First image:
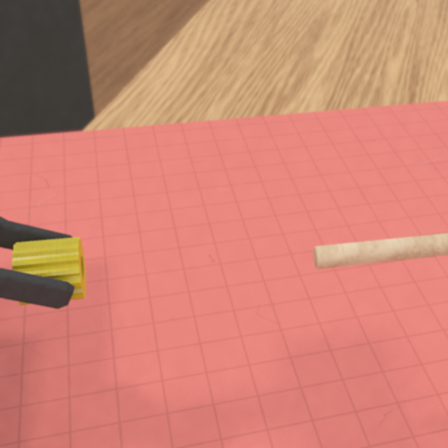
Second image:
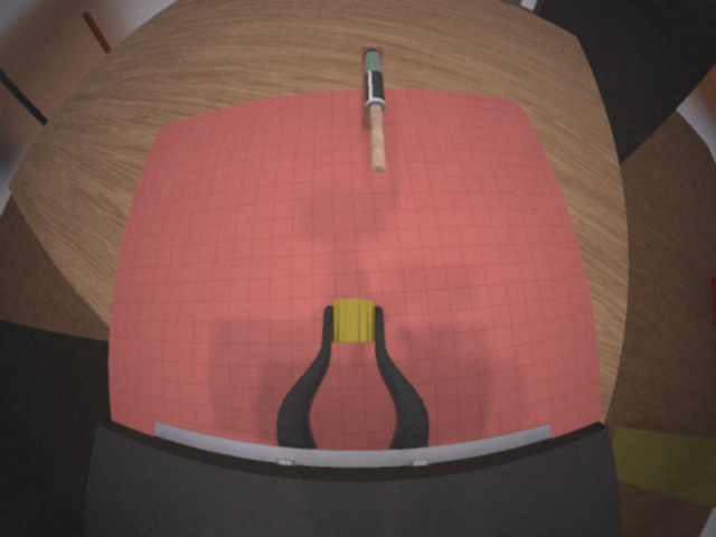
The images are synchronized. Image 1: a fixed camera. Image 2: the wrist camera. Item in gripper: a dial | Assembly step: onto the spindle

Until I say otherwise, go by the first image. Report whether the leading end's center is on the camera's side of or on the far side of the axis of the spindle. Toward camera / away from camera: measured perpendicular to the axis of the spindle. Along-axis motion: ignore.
Far side
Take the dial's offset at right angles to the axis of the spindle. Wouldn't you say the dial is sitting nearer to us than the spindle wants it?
No
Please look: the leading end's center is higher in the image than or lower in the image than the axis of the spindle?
Higher
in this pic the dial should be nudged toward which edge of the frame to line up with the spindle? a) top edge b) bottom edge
b
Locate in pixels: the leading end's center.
[82, 267]
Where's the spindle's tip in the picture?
[315, 257]
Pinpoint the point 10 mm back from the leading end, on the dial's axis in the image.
[41, 271]
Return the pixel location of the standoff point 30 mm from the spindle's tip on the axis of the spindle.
[201, 269]
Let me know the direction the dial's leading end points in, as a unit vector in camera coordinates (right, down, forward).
[0.96, -0.08, 0.25]
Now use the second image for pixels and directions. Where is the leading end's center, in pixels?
[353, 302]
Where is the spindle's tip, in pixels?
[378, 169]
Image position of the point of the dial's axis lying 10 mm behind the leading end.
[353, 327]
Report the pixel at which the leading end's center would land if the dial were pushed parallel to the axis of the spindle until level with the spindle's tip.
[354, 174]
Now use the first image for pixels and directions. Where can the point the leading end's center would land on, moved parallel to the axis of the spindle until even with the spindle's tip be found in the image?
[306, 245]
